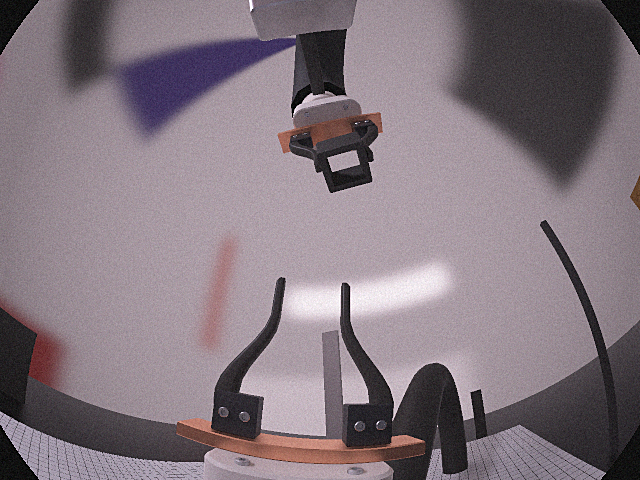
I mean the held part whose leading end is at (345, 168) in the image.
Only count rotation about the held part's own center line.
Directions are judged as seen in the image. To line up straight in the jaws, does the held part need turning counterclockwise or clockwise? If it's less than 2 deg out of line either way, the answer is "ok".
clockwise
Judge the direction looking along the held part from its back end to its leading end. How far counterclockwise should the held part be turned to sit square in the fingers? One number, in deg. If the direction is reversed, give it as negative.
6
